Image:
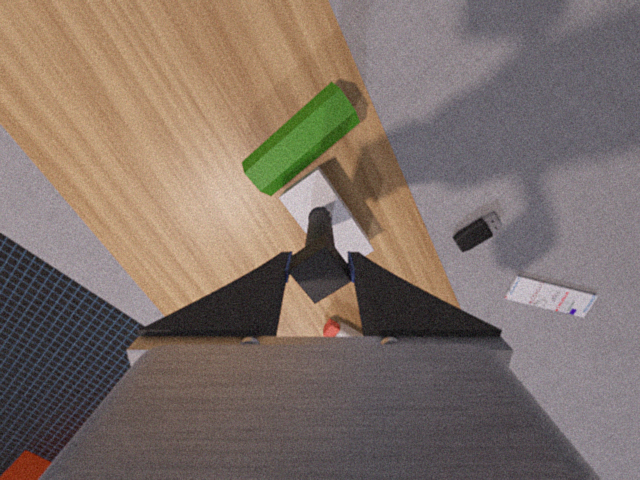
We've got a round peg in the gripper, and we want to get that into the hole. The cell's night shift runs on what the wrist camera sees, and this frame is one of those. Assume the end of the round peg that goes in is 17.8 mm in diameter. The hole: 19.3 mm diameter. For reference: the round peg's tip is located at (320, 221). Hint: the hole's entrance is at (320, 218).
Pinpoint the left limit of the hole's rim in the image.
(307, 218)
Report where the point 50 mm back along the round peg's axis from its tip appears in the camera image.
(320, 245)
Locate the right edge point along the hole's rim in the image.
(332, 218)
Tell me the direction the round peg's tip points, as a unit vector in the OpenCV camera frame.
[0.00, -0.34, 0.94]
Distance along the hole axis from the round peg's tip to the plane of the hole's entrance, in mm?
Can't tell exactly from this far: roughly 0 to 12 mm. A closer look would settle it.
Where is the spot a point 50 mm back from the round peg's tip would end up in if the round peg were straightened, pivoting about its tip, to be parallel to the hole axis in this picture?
(319, 245)
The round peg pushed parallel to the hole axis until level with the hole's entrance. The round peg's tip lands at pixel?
(320, 219)
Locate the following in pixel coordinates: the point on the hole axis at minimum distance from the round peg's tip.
(320, 220)
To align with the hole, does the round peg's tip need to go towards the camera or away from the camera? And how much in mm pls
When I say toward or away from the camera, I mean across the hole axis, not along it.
Towards, 1 mm
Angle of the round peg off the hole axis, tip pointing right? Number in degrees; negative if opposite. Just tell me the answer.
0
